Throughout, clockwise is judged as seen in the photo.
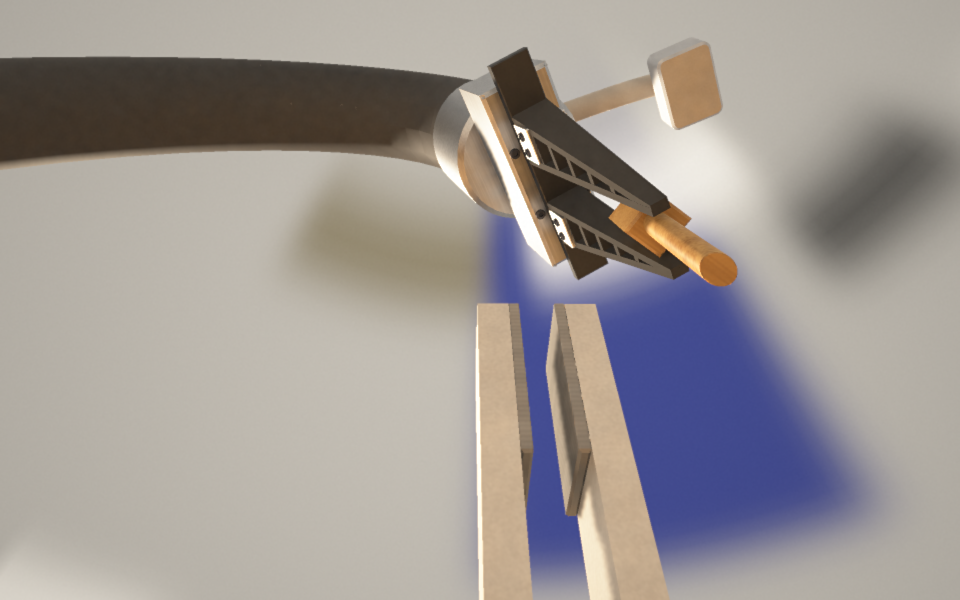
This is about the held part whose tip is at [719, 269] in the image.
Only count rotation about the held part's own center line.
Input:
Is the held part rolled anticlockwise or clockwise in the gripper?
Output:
anticlockwise
